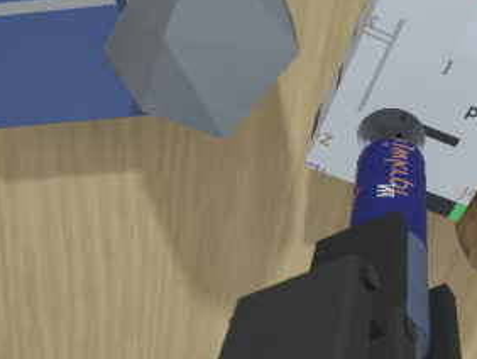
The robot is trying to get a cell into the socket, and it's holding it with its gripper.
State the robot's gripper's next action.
It's lined up and straight, so push it straight in.
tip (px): (391, 166)
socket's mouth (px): (391, 138)
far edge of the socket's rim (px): (389, 166)
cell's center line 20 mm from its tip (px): (389, 206)
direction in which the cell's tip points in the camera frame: [0.00, -0.58, 0.81]
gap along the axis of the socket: 15.8 mm
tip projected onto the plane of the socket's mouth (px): (392, 138)
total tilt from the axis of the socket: 0 degrees
